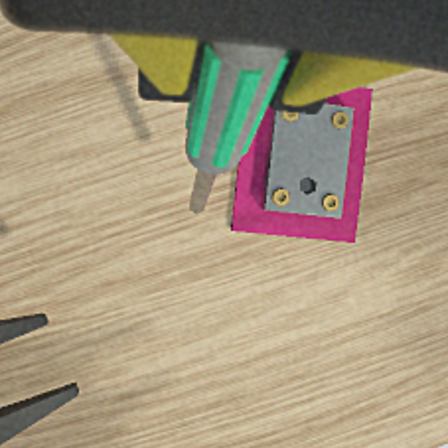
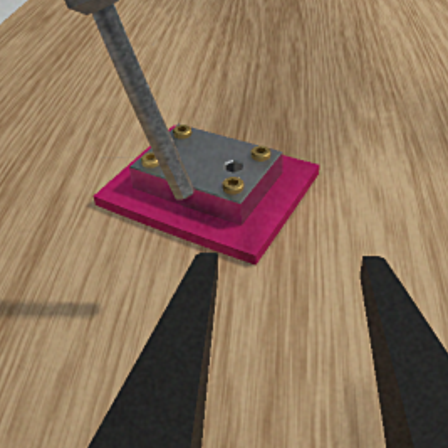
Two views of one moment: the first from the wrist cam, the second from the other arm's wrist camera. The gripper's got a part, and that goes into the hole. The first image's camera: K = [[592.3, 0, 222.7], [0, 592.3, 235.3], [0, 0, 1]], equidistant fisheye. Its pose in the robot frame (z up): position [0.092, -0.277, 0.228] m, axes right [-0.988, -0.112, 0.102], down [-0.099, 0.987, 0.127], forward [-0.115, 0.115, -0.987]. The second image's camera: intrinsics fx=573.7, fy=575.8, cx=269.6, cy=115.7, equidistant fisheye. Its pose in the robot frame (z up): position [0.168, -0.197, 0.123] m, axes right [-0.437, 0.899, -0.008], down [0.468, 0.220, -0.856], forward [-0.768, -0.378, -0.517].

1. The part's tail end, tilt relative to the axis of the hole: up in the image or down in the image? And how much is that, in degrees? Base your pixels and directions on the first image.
20° up
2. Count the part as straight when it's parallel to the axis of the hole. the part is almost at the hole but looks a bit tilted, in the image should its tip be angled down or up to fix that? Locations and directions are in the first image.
its tip should be angled up.
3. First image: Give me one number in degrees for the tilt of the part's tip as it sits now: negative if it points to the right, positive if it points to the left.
+2°
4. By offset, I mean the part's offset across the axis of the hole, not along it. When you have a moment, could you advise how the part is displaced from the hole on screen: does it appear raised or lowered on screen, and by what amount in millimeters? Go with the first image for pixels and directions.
Lowered, 5.9 mm
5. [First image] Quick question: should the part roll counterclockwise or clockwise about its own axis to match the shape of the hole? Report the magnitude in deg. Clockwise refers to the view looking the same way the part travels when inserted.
Unclear from this view: somewhere between 22° clockwise and 11° counterclockwise. I'd look again from closer, or from another side.
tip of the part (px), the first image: [196, 206]
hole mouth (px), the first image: [308, 185]
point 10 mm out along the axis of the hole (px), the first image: [314, 186]
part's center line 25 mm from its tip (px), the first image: [203, 182]
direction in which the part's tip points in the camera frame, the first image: [-0.12, 0.23, 0.97]
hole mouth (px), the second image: [233, 166]
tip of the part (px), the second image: [185, 194]
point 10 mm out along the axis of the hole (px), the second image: [232, 140]
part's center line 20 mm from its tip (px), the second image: [152, 123]
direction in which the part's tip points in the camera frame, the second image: [0.33, 0.87, 0.36]
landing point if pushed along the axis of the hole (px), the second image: [193, 258]
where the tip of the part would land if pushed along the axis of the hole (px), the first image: [193, 201]
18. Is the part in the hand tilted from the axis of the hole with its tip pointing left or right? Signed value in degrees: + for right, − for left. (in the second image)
17
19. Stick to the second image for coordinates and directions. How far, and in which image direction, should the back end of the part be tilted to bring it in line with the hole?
17° to the right
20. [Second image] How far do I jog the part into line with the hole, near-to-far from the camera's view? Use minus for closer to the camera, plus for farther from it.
+40.7 mm
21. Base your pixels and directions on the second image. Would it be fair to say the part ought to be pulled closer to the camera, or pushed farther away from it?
pushed
